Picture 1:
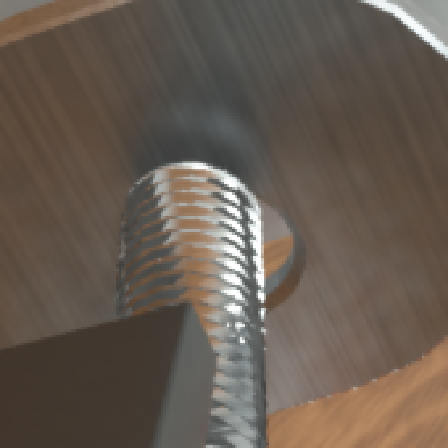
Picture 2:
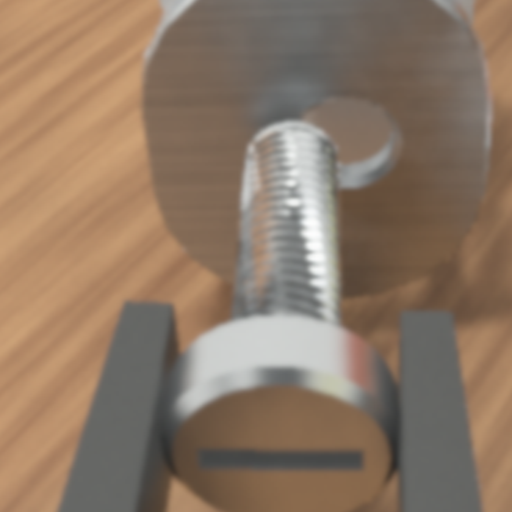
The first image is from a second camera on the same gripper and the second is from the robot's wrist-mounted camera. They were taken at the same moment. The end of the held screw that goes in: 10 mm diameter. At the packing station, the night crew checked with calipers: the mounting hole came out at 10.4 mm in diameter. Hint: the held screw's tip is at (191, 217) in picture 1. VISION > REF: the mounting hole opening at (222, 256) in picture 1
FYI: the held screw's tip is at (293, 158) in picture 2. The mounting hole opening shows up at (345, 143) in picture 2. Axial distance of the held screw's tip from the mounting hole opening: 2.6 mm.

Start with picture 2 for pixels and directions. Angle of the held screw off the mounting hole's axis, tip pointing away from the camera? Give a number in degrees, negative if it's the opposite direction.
2.4

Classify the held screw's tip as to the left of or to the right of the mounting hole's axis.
Left

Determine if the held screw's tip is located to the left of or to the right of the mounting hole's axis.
Left
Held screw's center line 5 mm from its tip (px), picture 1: (190, 258)
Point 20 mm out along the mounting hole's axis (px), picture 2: (347, 267)
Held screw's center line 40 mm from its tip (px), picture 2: (281, 440)
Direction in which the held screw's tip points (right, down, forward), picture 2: [-0.07, -0.52, 0.85]
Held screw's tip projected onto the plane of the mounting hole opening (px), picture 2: (293, 144)
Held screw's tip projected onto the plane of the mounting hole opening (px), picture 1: (193, 197)
